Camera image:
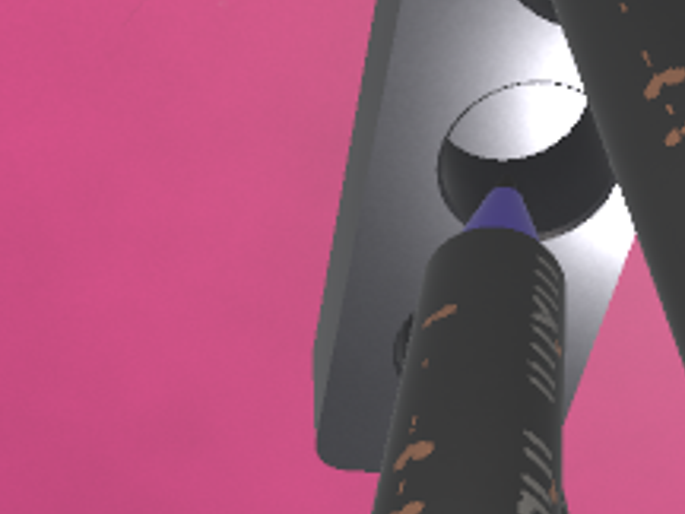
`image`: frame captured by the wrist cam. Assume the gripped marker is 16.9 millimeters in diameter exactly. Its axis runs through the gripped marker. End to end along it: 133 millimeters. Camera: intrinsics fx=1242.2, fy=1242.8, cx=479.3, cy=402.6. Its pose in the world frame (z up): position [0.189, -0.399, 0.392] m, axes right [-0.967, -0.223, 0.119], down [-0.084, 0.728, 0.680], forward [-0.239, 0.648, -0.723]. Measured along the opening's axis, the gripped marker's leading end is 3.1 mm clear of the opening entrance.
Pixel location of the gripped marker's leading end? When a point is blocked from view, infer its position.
[507, 179]
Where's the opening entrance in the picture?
[530, 166]
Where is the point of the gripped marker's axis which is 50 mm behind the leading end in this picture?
[482, 383]
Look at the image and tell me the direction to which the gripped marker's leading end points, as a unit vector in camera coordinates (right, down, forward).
[0.07, -0.57, 0.82]
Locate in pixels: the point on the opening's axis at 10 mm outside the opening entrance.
[541, 207]
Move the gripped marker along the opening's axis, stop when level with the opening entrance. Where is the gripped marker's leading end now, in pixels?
[504, 167]
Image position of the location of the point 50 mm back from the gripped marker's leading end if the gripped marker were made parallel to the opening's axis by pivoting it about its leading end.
[570, 435]
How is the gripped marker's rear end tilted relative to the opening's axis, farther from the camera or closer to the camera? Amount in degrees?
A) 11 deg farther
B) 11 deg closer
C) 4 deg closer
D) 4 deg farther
B
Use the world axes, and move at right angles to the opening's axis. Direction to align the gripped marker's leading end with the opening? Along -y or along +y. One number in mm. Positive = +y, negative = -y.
-1
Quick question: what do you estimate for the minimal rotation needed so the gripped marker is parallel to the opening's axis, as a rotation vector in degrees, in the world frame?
[-6, -12, 0]
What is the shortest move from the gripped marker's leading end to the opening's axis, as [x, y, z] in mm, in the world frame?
[-3.6, -0.7, 0.0]
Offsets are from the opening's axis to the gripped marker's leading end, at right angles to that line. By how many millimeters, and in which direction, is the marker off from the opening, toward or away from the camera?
1 mm toward the camera
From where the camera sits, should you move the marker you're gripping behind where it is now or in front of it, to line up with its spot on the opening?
Behind
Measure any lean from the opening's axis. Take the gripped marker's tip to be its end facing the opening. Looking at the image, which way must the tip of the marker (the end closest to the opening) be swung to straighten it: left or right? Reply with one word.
left
